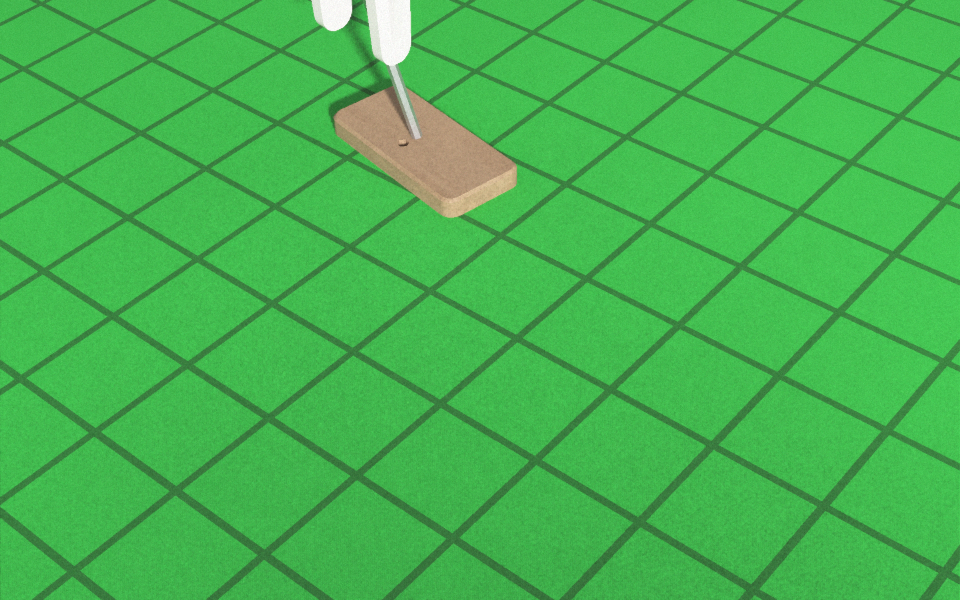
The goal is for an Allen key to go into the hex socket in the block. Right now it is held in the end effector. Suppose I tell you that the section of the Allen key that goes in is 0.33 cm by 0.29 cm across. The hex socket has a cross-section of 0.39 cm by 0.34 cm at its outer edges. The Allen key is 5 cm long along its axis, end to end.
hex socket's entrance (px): [403, 143]
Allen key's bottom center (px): [417, 137]
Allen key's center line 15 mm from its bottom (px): [402, 93]
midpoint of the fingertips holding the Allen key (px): [363, 43]
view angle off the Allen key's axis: 64.2 deg
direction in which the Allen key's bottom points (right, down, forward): [0.28, 0.79, 0.54]
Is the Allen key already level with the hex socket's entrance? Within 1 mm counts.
yes
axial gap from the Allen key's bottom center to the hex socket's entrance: 0.5 mm
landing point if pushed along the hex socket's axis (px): [417, 138]
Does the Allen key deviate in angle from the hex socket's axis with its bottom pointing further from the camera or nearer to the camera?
nearer
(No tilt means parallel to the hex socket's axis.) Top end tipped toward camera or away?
away
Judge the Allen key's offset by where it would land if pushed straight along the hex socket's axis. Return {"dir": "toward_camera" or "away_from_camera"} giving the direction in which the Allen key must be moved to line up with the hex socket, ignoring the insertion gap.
{"dir": "toward_camera"}
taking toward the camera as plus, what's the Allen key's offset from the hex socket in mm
-1.7 mm
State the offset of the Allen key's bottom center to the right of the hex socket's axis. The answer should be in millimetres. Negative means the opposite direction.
4.5
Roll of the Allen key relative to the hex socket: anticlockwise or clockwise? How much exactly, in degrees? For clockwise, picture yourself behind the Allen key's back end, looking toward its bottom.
Unclear from this view: probably between 11.0 deg clockwise and 25.0 deg anticlockwise. I'd look again from closer, or from another side.
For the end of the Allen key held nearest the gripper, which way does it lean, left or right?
left
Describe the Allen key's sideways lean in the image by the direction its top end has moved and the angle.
Left, 14.0°
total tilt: 16.4 deg
